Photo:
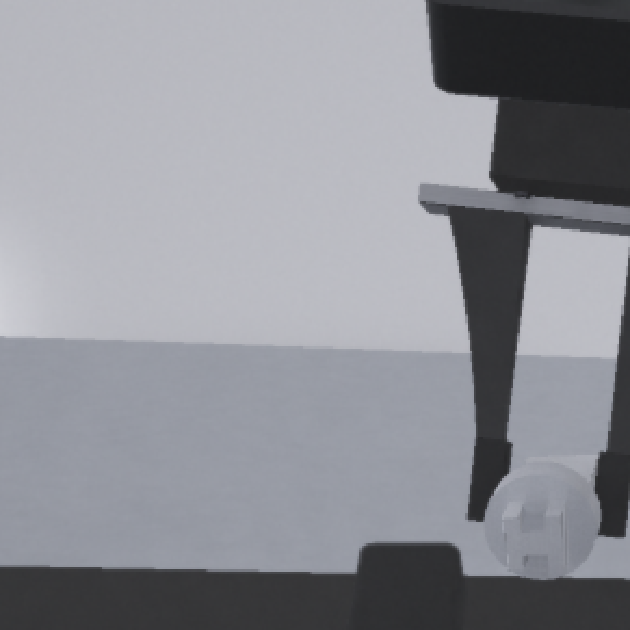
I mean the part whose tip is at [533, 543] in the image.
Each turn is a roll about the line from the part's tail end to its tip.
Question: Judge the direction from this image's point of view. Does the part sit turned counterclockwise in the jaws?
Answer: yes
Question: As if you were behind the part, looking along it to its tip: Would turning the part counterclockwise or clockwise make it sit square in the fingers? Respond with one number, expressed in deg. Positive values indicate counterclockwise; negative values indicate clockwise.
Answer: 9
